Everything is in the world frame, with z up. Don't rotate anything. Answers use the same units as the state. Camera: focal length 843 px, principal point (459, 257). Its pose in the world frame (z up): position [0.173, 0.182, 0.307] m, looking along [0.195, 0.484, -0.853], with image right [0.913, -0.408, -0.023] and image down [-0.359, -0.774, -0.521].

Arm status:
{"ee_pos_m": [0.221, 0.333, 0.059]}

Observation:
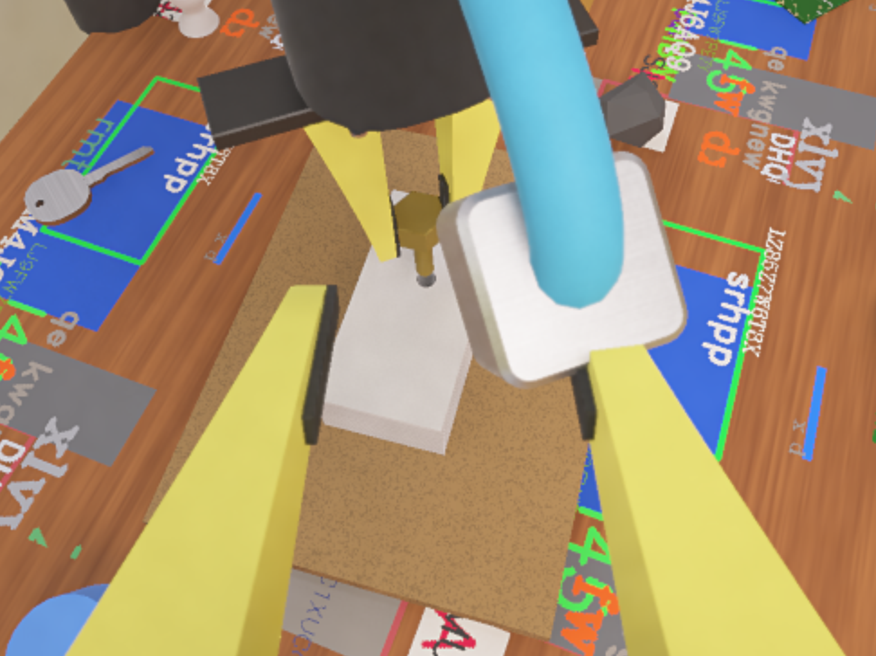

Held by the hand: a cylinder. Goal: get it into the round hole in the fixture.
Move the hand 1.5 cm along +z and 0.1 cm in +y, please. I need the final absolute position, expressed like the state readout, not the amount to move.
[0.221, 0.334, 0.074]

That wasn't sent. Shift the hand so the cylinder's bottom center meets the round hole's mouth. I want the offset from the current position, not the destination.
[0.000, 0.000, -0.008]
